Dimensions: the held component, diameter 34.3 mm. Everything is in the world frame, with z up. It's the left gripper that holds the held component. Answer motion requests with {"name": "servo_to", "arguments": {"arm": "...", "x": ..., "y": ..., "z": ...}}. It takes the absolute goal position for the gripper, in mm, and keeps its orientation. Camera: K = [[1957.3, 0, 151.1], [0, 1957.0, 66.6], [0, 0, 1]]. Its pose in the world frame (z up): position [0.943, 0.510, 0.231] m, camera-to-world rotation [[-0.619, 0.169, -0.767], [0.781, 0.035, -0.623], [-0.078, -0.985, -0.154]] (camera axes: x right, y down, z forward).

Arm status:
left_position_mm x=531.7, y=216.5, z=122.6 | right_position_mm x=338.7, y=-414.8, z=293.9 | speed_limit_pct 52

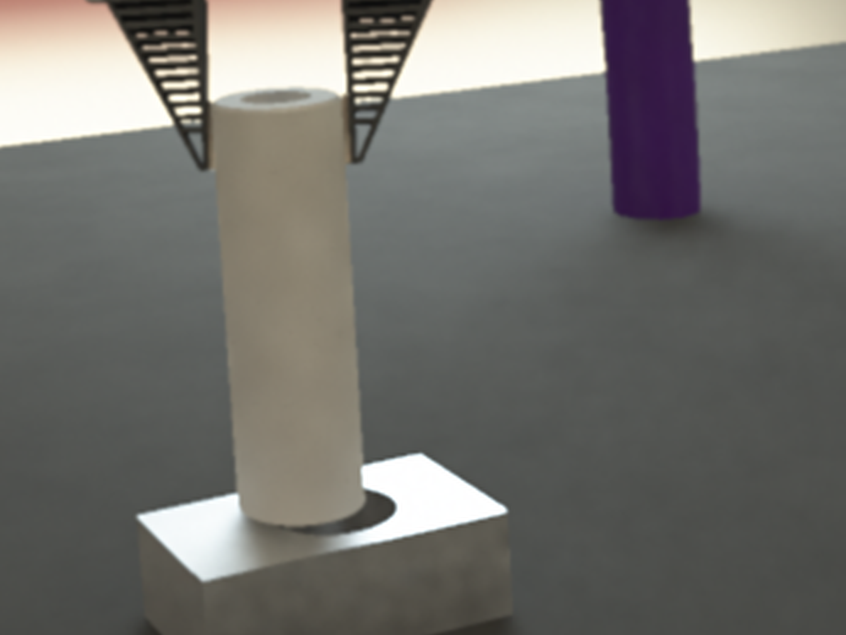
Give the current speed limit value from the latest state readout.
52%
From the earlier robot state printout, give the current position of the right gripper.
x=338.7, y=-414.8, z=293.9
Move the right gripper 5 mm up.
{"name": "servo_to", "arguments": {"arm": "right", "x": 338.7, "y": -414.8, "z": 298.9}}
